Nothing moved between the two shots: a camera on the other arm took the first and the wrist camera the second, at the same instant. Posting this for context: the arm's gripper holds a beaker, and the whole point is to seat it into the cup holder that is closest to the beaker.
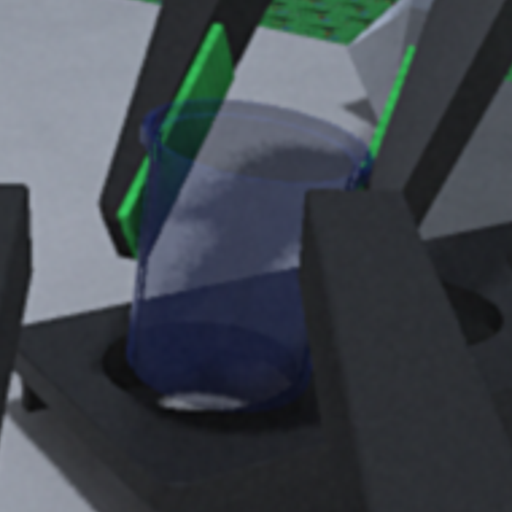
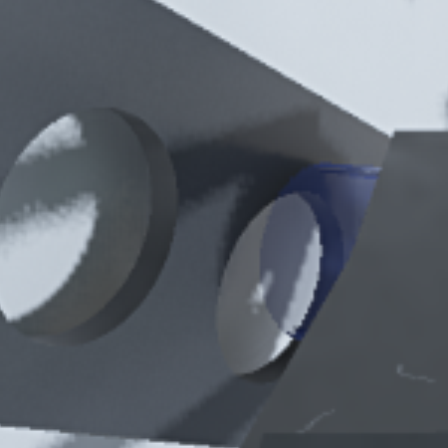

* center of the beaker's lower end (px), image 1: (218, 361)
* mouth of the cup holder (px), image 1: (199, 362)
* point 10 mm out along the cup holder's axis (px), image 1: (201, 308)
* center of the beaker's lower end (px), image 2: (319, 252)
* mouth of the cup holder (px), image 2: (284, 288)
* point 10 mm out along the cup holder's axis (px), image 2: (331, 304)
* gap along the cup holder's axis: 3.7 mm
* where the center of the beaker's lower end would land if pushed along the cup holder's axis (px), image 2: (302, 247)
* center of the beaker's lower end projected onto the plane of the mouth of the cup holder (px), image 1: (217, 382)

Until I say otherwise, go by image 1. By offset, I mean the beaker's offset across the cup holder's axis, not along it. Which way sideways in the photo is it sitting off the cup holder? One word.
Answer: right

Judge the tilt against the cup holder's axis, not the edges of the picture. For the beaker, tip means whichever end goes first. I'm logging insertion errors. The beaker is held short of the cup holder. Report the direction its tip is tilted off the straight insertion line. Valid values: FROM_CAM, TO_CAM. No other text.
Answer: FROM_CAM

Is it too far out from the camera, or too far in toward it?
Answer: Too far in toward the camera, 7.0 mm.

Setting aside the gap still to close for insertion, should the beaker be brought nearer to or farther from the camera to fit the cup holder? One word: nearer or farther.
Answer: farther

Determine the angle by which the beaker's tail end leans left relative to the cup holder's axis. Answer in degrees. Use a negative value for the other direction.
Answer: -7

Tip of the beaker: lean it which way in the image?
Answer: Right
